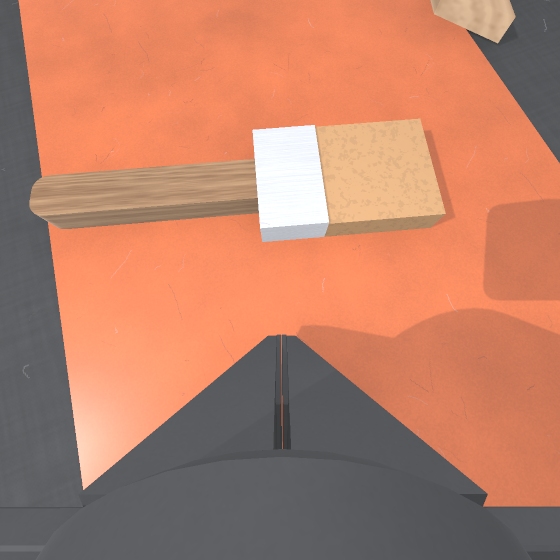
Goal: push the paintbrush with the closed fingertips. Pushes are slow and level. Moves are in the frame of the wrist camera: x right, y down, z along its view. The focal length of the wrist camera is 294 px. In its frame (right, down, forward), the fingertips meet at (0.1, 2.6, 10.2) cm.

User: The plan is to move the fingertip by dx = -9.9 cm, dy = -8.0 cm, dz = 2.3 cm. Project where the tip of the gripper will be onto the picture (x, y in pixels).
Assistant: (50, 154)

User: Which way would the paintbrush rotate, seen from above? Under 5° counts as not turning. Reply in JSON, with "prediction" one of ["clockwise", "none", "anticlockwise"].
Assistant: {"prediction": "clockwise"}

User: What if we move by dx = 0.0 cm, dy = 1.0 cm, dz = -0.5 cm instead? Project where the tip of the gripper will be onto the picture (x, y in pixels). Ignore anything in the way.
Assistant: (281, 390)
